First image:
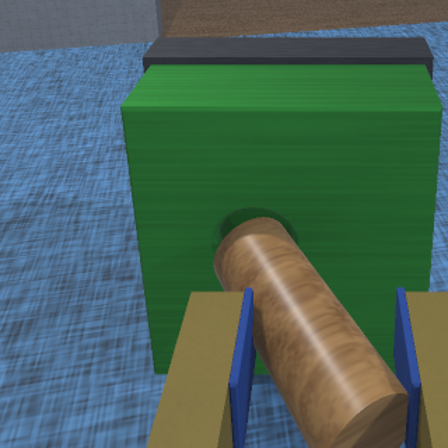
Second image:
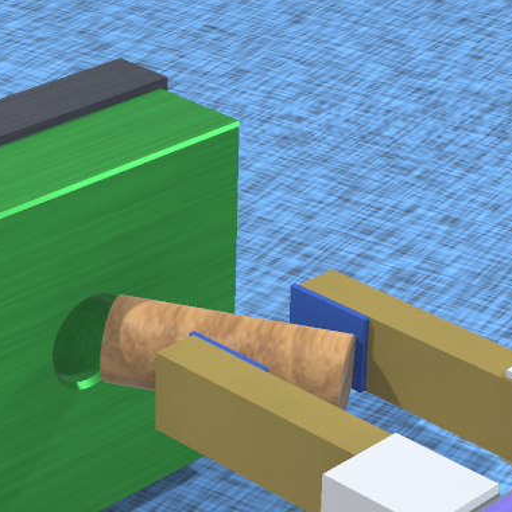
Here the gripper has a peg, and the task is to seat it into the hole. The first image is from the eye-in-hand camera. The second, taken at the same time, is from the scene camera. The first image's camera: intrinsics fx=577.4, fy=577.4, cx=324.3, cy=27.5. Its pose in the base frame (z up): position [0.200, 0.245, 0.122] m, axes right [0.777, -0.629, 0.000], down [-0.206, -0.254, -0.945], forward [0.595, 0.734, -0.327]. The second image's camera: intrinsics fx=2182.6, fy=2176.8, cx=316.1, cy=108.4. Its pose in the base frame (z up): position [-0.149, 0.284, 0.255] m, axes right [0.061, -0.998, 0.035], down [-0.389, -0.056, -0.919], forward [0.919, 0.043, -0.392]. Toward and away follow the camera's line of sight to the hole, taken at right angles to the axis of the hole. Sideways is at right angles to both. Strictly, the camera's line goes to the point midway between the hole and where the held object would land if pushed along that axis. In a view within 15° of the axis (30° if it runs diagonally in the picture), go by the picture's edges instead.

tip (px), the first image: (251, 251)
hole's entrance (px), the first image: (255, 244)
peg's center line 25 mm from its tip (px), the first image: (299, 327)
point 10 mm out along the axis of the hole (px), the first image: (250, 272)
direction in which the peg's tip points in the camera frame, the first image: [-0.51, -0.32, 0.80]
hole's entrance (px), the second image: (91, 341)
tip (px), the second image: (113, 338)
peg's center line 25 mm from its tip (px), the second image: (226, 358)
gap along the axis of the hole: 7.1 mm
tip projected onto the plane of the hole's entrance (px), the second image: (91, 326)
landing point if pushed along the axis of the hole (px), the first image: (254, 232)
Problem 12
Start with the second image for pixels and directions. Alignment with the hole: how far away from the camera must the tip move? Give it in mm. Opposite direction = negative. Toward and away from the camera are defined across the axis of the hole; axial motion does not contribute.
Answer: 2.3
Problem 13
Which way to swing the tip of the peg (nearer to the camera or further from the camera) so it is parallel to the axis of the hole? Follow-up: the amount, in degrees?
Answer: further, 25.7°
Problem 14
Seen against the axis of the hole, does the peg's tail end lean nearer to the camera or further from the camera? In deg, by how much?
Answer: further, 25.7°
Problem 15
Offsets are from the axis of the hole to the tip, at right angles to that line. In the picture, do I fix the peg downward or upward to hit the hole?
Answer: Fix it downward in the picture.
